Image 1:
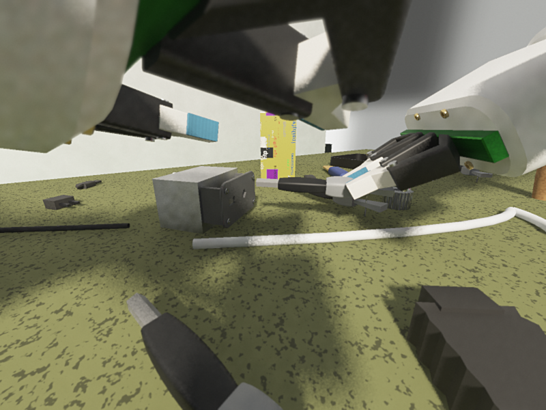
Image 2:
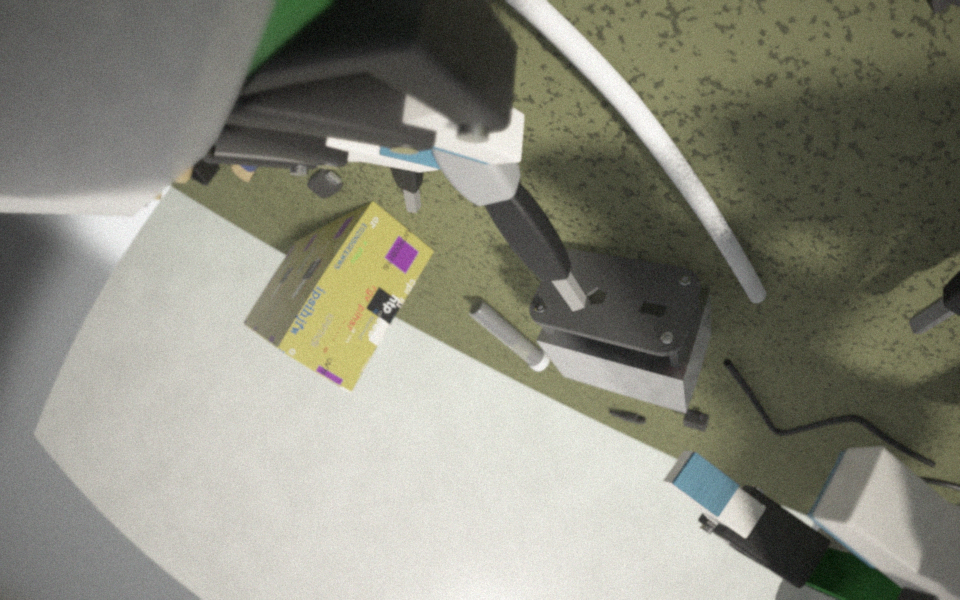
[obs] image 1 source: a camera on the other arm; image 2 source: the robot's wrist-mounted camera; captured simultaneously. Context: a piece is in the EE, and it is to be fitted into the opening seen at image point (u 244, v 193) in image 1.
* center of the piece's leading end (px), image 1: (256, 182)
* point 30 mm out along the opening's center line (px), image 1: (280, 196)
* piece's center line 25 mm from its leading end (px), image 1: (289, 184)
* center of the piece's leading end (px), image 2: (577, 303)
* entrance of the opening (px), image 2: (597, 296)
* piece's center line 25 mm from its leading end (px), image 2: (544, 254)
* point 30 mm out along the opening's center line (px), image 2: (572, 242)
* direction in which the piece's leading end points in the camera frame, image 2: [0.52, 0.55, 0.66]
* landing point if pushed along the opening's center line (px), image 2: (586, 319)
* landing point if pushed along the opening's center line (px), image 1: (243, 181)
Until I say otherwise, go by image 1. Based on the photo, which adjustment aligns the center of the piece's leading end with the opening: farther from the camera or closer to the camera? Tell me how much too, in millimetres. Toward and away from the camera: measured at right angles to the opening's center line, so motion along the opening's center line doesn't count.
2.4 mm farther
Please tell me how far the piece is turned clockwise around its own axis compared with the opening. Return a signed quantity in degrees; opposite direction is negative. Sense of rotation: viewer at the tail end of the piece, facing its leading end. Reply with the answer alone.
-14
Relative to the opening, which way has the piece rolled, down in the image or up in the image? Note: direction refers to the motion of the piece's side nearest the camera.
down
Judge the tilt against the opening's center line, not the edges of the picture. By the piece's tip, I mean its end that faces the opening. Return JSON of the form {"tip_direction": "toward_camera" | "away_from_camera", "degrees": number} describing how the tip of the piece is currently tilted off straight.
{"tip_direction": "toward_camera", "degrees": 6}
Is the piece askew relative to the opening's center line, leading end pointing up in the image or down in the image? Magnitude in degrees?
1° down
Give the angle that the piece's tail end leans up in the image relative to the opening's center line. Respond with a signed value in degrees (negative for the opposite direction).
1
